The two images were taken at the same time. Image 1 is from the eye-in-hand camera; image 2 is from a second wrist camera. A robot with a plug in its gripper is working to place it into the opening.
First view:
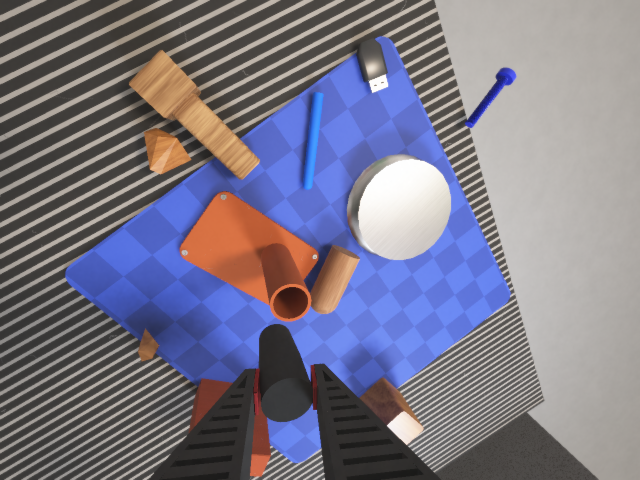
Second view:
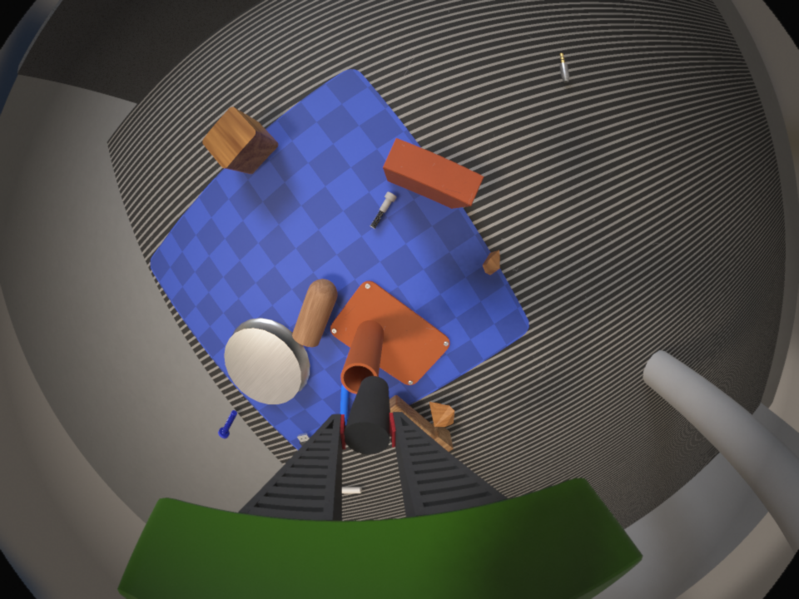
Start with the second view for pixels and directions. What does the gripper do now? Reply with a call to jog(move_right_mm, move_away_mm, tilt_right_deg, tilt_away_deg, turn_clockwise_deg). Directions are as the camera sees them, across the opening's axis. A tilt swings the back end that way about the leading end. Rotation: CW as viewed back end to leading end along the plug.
jog(-10.4, 9.9, 1, 0, 0)
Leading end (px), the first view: (275, 337)
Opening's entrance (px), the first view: (290, 303)
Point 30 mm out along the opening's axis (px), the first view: (300, 331)
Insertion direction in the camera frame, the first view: [-0.25, -0.29, 0.92]
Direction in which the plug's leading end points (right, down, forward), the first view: [-0.26, -0.28, 0.92]
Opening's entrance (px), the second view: (359, 379)
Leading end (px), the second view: (374, 387)
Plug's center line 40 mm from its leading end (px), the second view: (367, 433)
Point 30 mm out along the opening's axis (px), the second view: (352, 405)
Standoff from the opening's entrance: 22 mm
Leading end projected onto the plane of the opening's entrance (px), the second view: (376, 369)
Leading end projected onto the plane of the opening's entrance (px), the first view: (271, 316)
